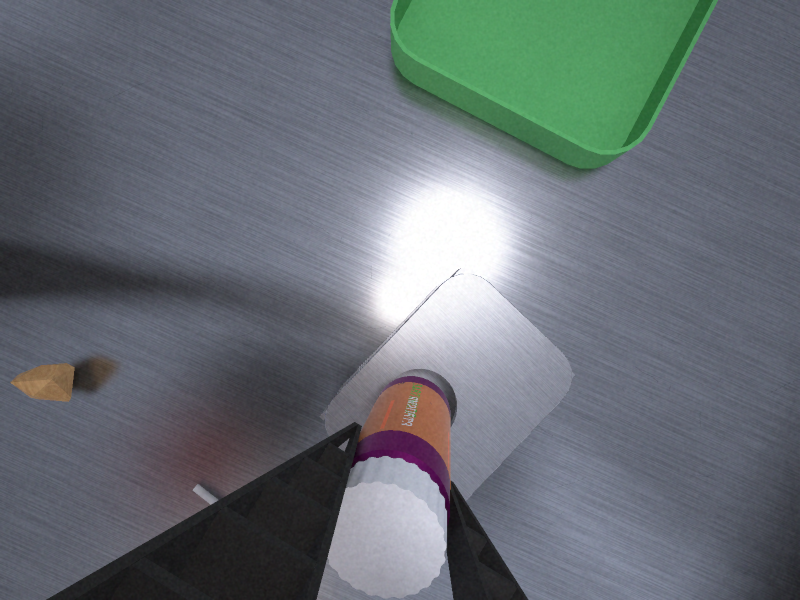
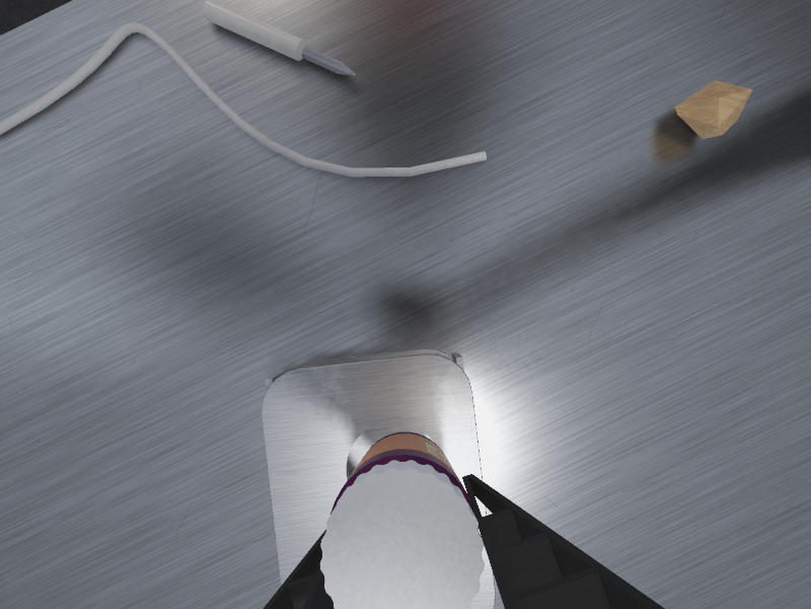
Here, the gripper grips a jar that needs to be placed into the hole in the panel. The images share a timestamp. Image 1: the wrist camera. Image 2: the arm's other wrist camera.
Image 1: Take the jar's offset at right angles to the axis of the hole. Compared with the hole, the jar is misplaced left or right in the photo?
Left
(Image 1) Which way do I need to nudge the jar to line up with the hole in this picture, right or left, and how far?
Right, 4 mm
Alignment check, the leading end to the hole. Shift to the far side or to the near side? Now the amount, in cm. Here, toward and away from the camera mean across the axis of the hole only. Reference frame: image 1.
far side, 0.3 cm
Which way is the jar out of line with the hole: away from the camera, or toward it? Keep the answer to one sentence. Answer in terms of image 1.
It is out of line toward the camera.
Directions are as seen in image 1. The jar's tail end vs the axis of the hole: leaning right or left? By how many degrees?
left, 9 degrees
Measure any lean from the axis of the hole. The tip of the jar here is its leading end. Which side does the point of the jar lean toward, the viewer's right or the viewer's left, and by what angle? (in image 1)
The viewer's right, 9°
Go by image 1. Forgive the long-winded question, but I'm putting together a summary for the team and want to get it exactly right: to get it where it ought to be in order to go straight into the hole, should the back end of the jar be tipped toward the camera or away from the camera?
Toward
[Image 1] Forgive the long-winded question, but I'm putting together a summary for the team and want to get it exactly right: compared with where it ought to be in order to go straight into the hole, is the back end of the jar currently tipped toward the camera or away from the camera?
Away
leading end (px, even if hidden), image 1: [413, 410]
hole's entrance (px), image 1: [419, 406]
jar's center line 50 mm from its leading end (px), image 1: [398, 470]
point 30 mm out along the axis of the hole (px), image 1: [423, 426]
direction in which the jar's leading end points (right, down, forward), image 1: [0.14, -0.13, 0.98]
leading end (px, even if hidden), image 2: [405, 480]
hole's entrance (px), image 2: [394, 469]
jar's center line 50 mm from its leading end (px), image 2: [403, 514]
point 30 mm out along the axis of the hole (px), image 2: [391, 500]
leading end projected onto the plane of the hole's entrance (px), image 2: [405, 466]
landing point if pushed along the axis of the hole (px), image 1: [412, 401]
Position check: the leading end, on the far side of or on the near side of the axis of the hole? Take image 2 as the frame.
near side
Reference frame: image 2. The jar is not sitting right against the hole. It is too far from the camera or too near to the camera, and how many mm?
Too near to the camera, by 2 mm.
